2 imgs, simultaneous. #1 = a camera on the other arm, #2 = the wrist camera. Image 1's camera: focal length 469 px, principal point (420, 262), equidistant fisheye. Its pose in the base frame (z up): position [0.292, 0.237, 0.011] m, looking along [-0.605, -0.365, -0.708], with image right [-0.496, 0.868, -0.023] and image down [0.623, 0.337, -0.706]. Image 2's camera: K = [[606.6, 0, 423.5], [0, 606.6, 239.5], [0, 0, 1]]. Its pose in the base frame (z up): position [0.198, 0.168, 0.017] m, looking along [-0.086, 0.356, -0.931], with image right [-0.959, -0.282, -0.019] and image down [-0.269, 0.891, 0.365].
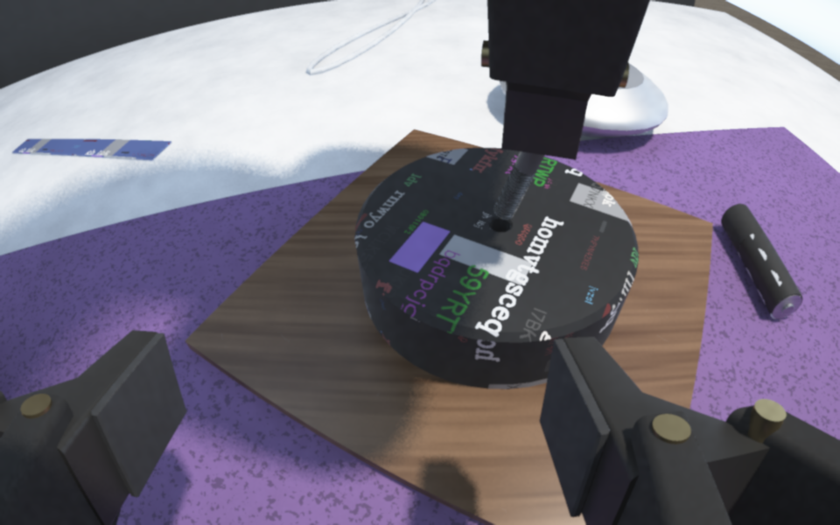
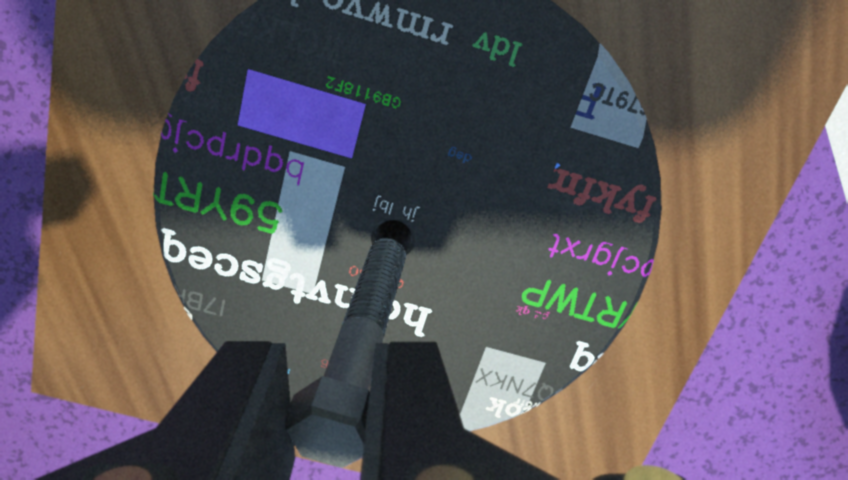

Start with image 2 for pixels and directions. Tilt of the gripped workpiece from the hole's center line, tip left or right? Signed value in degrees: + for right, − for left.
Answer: 4
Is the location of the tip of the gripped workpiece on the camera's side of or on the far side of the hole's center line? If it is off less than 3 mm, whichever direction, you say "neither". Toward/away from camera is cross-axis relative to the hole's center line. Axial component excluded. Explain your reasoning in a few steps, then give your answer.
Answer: Image 2: tip at (387, 252), hole at (393, 238)
Image 1: tip at (503, 211), hole at (500, 224)
Let g be the gap along the axis, d the offset away from image 2's camera, and s the offset to the right in image 2
s ≈ -0.4 mm
In image 2 it looks 2.3 mm out along the axis: 0.37 g + 0.93 d = 2.3
In image 1 it looks 3.4 mm out along the axis: 0.77 g - 0.14 d + 0.63 s = 3.4
Solving: g = 4.8 mm, d = 0.5 mm
So: neither
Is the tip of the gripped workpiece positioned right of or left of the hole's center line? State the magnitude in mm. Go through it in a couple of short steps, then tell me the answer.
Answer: Tip at (387, 252), hole at (393, 238)
Gap along the axis ≈ 4.9 mm
Pushed straight in, it lands at (390, 241)
Its miss has a component of 2.3 px left
Scale that way ≈ 6.11 px/mm
Offset = 2.3 / 6.11 = 0.4 mm
So: left, 0.4 mm
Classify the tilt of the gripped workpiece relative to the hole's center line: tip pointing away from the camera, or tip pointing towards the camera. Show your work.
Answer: Tip at (387, 252)
30 mm back along its center line: (338, 406)
If it were straight, that would be at (367, 357)
The difference has a component of 59.0 px away from the camera
At about 7.4 px/mm, that's 59.0 / 7.4 = 8.0 mm
Its back end leans asin(8.0 / 30) = 15° that way, so its tip points towards the camera
So: towards
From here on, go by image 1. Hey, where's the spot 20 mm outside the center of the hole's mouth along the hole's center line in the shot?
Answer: (506, 165)
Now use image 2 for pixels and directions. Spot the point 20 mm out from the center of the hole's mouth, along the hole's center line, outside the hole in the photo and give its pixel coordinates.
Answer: (382, 293)
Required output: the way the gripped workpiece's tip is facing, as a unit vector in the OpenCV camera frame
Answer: [0.14, -0.58, 0.80]
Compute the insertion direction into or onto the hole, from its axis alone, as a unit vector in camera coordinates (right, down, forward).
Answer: [0.02, -0.37, 0.93]
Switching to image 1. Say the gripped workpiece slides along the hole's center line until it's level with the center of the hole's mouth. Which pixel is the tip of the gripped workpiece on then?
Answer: (501, 225)
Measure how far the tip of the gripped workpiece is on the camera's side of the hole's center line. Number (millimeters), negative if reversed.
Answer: 0.5
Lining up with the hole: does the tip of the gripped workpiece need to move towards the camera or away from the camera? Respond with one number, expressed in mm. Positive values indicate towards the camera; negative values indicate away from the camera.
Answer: -0.5
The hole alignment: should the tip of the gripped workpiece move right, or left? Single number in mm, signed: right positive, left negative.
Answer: -0.5
